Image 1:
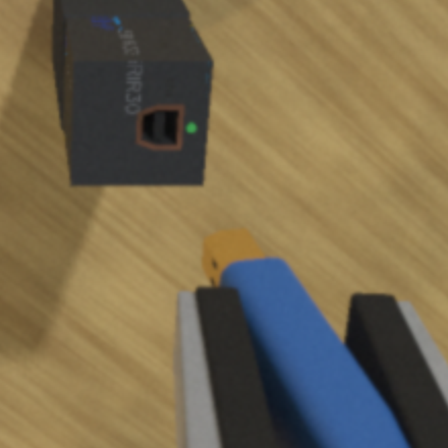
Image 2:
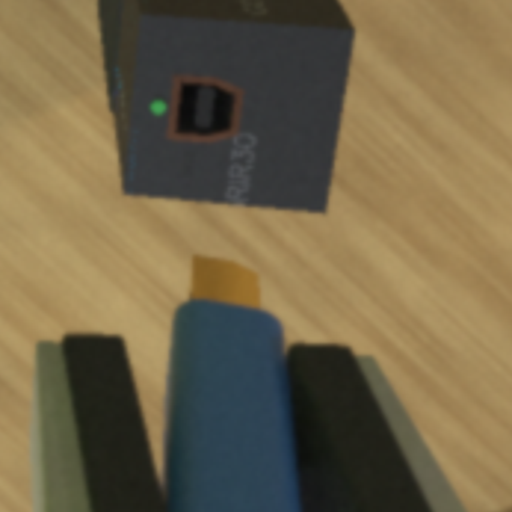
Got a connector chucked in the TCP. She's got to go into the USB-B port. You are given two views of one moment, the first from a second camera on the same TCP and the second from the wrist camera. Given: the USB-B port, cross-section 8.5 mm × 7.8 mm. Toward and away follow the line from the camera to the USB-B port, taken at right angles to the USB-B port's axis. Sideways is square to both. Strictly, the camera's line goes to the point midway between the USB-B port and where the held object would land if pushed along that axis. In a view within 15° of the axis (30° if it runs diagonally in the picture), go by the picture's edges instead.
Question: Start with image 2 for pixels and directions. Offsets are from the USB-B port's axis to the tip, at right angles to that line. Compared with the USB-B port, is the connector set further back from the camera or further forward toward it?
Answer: Further forward
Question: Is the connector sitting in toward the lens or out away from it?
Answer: in
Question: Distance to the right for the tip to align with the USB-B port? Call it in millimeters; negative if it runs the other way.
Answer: 3.2
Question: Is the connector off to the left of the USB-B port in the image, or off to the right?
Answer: It's off to the left.
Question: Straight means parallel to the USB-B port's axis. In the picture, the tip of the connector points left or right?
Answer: right
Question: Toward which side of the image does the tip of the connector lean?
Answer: Right
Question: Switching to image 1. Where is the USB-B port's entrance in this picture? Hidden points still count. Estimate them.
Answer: (159, 127)
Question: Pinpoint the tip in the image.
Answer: (222, 249)
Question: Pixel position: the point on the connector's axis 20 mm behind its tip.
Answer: (272, 332)
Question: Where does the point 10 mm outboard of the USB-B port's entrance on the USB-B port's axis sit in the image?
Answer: (168, 151)
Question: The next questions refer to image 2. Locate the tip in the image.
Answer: (222, 287)
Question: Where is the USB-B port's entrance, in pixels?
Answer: (205, 110)
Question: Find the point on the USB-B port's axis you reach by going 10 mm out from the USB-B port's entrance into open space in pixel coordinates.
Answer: (214, 145)
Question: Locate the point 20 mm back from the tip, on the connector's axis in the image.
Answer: (224, 410)
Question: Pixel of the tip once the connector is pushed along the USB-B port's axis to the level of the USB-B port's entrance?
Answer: (181, 107)
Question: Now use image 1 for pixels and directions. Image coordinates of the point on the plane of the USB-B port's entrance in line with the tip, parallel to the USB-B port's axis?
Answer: (175, 127)
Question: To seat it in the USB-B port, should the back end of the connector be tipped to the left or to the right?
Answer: left
